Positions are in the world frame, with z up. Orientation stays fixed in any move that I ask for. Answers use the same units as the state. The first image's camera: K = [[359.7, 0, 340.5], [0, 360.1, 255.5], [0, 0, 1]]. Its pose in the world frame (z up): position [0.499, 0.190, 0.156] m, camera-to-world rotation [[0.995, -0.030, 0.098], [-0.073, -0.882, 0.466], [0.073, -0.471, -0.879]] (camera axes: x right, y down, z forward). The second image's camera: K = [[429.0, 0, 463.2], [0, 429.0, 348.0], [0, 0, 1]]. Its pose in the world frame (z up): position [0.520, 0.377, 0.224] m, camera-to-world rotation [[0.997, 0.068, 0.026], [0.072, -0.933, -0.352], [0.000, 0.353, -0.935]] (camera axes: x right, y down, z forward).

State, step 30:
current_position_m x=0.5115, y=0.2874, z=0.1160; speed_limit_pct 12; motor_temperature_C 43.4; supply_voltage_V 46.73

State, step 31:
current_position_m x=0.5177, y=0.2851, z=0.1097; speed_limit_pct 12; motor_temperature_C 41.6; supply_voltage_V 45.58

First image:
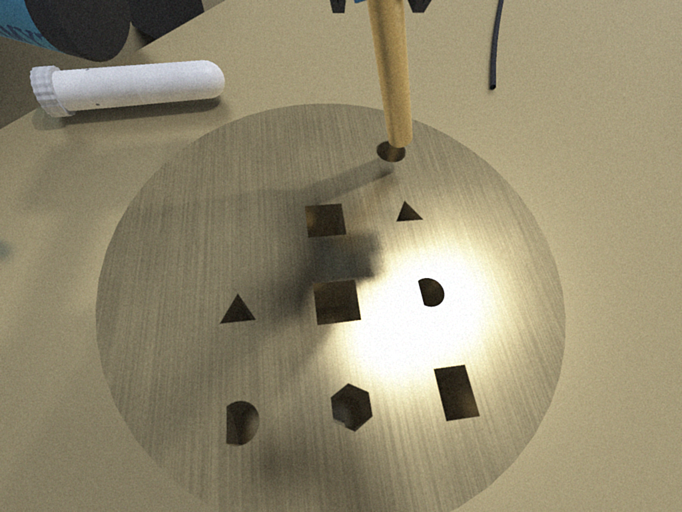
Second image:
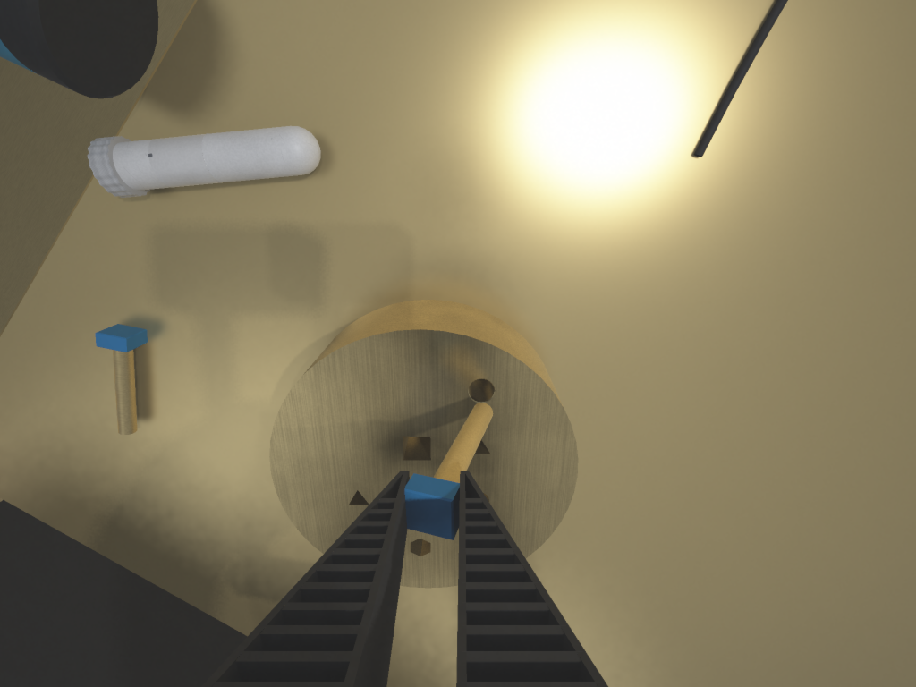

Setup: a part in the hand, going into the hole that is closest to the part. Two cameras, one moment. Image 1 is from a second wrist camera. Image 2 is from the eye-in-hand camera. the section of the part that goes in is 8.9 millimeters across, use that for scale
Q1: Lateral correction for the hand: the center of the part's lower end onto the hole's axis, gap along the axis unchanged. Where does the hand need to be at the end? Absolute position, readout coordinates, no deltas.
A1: x=0.5171, y=0.2895, z=0.1097
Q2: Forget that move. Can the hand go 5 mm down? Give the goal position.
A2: x=0.5177, y=0.2851, z=0.1047
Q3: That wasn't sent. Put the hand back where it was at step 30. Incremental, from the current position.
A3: x=-0.0062, y=0.0023, z=0.0063
